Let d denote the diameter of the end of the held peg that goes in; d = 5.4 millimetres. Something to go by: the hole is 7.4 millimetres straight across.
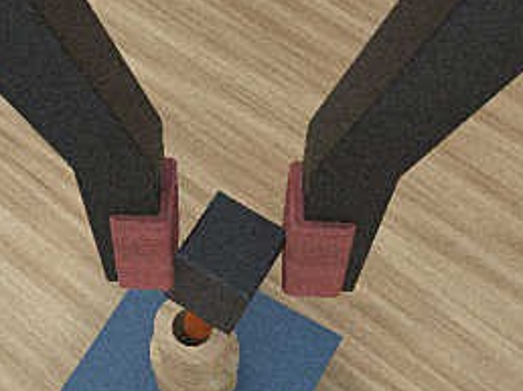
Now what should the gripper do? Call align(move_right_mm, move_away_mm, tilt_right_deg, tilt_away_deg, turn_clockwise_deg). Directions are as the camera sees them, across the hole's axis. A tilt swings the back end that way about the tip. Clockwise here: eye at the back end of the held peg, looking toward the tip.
align(-1.2, 0.1, -8, 2, 0)

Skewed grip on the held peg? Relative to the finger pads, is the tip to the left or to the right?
Left

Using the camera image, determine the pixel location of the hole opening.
[191, 327]

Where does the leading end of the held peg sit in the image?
[198, 324]

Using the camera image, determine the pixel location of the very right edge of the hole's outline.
[212, 325]

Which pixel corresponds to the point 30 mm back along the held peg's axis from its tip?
[224, 265]

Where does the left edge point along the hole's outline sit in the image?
[171, 328]

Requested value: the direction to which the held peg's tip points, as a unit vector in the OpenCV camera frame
[-0.06, 0.37, 0.93]

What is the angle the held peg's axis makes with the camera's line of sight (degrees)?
18°

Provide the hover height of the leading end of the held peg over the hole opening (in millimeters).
1.6 mm

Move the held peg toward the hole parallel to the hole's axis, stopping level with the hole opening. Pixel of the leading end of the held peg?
[198, 327]
